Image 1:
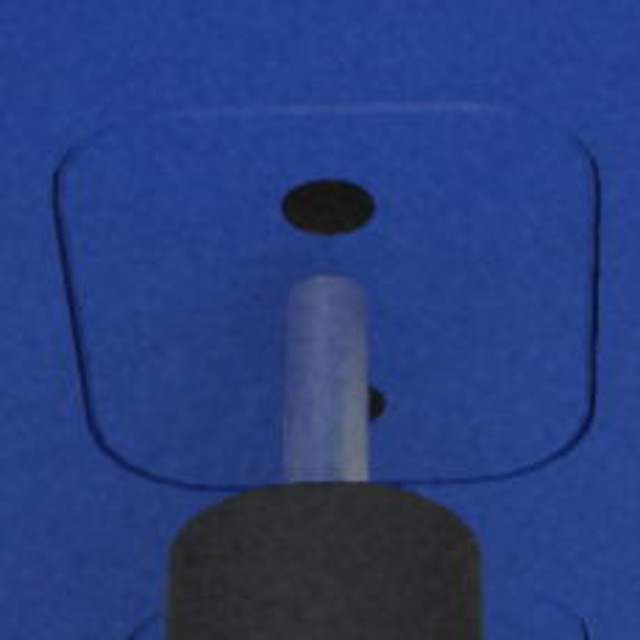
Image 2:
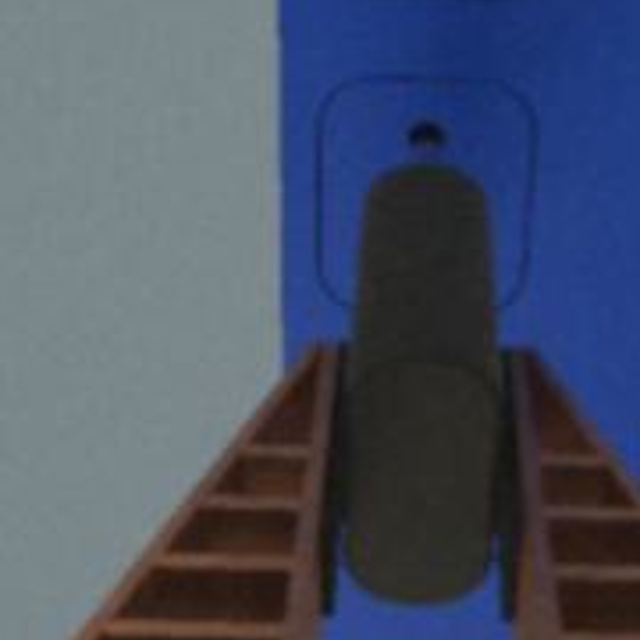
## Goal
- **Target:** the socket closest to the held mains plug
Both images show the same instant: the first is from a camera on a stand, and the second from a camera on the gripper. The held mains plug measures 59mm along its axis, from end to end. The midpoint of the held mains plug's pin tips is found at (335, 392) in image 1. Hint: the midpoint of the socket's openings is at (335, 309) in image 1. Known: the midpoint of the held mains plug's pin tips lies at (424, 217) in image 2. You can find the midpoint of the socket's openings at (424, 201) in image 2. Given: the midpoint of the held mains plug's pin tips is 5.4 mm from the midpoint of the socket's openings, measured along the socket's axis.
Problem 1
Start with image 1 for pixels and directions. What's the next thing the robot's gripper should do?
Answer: It's lined up and straight, so slide it straight in.
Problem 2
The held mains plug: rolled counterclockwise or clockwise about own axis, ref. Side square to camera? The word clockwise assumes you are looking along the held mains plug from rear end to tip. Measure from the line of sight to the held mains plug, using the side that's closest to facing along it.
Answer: Counterclockwise
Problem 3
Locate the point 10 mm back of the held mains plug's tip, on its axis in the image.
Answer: (333, 547)
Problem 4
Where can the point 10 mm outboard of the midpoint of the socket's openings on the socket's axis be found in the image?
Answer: (334, 459)
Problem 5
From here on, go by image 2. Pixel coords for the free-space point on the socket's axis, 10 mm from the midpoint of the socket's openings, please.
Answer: (423, 235)
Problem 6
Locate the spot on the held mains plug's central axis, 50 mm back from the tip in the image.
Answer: (421, 436)
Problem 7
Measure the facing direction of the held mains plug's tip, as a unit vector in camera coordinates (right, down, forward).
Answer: [0.00, -0.49, 0.87]
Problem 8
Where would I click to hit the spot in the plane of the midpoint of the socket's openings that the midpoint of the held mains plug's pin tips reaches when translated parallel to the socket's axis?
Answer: (424, 199)
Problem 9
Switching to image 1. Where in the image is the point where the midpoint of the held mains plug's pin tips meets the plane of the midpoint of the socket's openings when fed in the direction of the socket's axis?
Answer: (335, 313)
